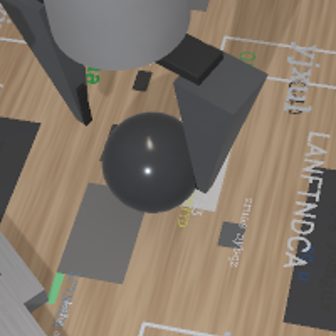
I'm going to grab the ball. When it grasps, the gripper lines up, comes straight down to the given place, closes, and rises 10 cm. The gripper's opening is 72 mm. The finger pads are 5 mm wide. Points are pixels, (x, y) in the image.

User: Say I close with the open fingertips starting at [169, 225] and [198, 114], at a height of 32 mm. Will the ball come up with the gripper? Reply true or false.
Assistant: false
